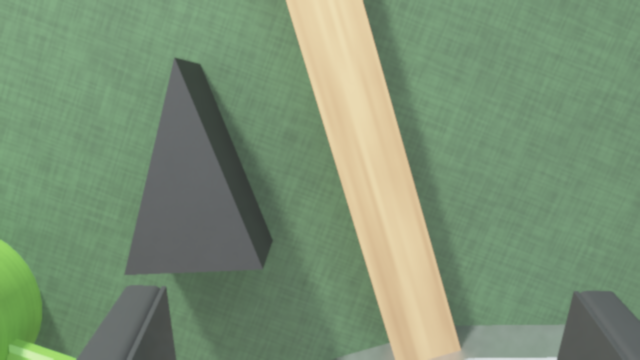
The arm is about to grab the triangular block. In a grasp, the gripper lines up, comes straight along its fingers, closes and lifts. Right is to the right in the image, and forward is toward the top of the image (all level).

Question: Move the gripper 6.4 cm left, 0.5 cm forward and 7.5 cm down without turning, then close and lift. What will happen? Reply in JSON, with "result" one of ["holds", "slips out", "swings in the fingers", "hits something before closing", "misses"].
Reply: {"result": "misses"}
